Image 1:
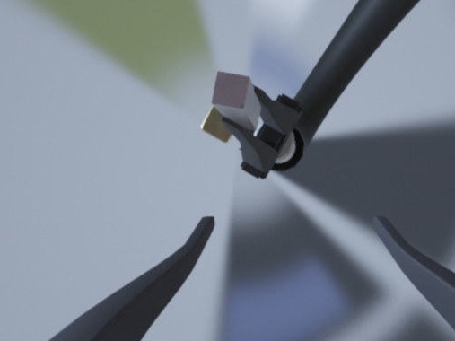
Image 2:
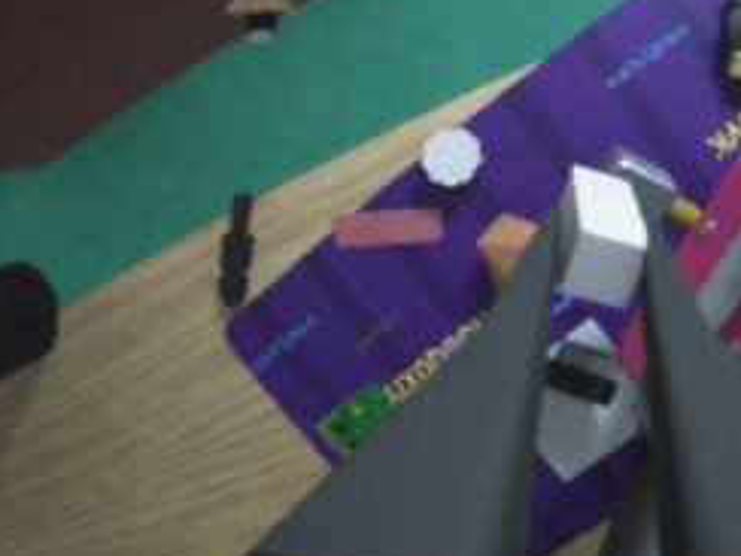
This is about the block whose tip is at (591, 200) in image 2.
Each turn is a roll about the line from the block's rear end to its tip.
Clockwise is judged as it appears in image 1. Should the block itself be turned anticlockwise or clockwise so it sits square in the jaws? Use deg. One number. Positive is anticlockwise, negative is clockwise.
-19

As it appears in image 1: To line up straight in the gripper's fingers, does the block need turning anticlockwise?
no

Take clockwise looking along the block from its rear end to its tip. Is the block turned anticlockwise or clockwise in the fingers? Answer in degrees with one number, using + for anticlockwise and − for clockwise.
-19
